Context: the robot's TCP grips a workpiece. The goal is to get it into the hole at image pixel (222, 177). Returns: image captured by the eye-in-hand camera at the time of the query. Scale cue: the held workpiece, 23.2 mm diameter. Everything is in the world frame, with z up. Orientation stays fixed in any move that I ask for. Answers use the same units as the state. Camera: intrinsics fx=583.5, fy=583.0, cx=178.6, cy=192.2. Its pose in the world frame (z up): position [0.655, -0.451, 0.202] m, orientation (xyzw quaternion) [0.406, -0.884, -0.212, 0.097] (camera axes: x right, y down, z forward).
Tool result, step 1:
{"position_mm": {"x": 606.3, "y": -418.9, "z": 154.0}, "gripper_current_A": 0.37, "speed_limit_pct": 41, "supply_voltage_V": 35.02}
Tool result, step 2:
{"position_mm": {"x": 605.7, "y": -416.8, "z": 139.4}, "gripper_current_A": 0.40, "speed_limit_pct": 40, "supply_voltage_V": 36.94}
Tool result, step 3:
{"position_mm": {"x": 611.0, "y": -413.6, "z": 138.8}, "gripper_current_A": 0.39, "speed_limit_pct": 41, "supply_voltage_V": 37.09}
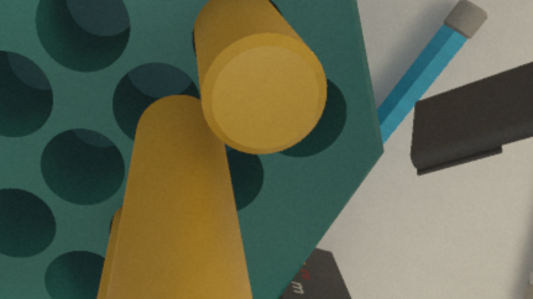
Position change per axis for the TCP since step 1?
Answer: {"x": 4.7, "y": 5.3, "z": -15.2}
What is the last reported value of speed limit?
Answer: 41%
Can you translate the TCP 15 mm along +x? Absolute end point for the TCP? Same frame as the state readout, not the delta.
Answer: {"x": 626.0, "y": -413.6, "z": 138.8}
